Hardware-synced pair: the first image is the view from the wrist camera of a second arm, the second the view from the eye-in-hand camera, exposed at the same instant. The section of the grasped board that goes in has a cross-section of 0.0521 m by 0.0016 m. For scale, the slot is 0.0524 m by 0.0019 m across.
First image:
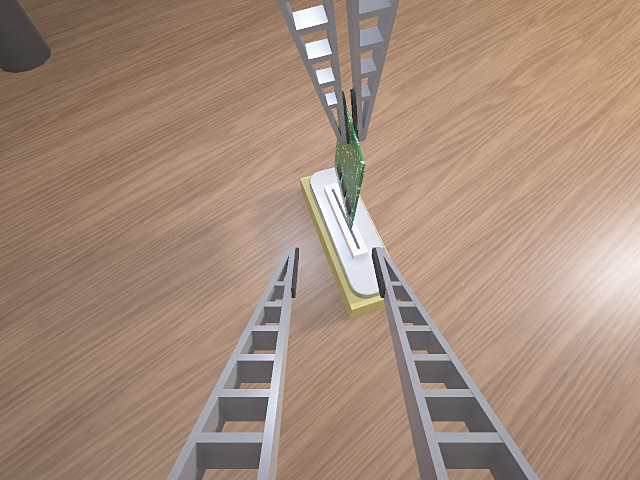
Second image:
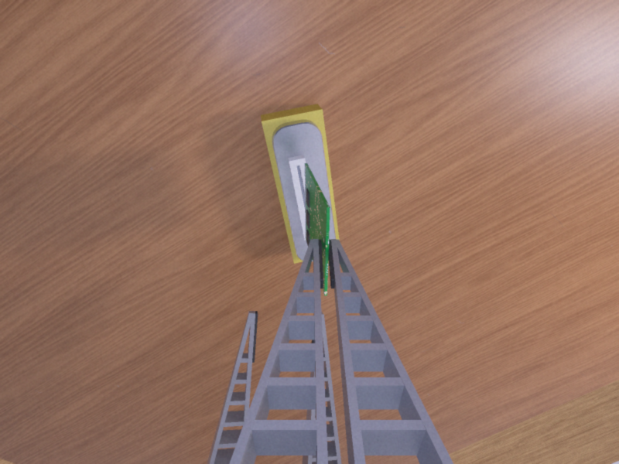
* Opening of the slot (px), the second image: [304, 202]
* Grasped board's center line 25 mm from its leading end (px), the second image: [313, 222]
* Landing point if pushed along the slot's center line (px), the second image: [302, 192]
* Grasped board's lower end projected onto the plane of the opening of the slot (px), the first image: [341, 209]
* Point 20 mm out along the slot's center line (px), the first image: [347, 199]
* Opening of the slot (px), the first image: [344, 217]
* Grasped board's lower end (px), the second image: [306, 202]
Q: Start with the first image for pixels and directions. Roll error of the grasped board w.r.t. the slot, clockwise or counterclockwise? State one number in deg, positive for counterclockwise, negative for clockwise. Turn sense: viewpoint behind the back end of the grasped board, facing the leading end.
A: -9
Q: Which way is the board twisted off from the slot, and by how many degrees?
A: Clockwise, 9°
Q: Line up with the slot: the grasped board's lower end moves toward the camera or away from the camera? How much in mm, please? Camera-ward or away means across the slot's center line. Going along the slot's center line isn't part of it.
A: 6.4 mm toward
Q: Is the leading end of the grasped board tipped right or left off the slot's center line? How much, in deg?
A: 2 deg left
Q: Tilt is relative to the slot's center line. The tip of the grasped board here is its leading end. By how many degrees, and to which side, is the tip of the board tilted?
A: 2° to the left
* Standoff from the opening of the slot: 15.1 mm
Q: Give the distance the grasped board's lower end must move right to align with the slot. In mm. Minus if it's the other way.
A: 3.3
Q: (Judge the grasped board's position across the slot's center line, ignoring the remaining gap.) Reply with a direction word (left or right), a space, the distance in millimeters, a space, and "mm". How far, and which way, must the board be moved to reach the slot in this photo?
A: right 3.3 mm
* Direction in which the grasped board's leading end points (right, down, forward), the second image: [-0.18, -0.51, 0.84]
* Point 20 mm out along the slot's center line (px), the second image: [309, 216]
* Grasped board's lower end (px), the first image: [342, 196]
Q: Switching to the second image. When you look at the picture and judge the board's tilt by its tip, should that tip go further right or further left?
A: The tip should go further right.
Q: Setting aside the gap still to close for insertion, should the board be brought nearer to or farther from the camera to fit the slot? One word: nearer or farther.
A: farther
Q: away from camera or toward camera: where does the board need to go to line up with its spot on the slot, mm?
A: away from camera, 7.1 mm
